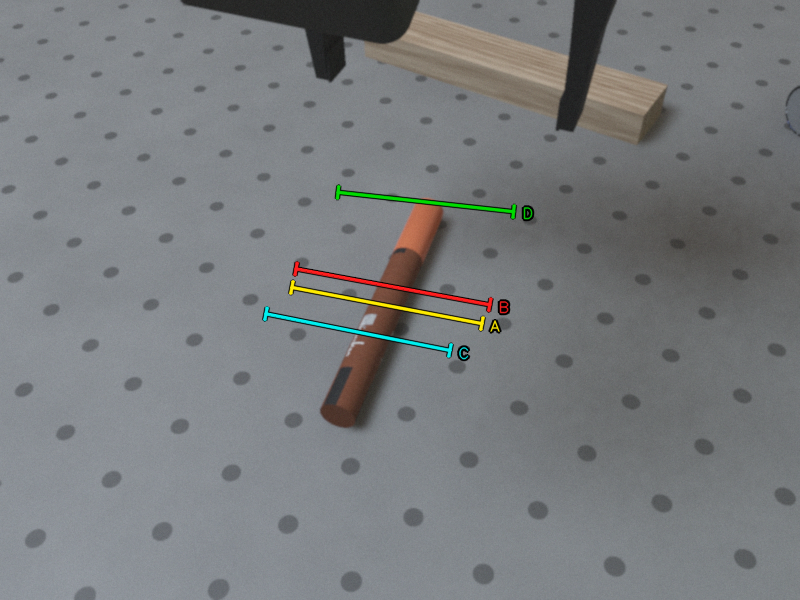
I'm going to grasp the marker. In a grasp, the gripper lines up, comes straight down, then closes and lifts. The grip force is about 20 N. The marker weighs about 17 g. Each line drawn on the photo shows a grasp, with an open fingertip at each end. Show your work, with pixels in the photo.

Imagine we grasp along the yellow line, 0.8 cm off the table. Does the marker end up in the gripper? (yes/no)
Open fingertips: (291, 287) and (481, 323)
Way in: clear.
The fingers overlap it by 0.8 cm from their tips.
Width at the pads: 1.5 cm
Once gripped, the pads press on it about 5° from head-on.
Weight: about 17 g
Center of mass: (388, 300), 0.3 cm horizontally from the middle of where it's gripped
The pads can hold that.
Answer: yes
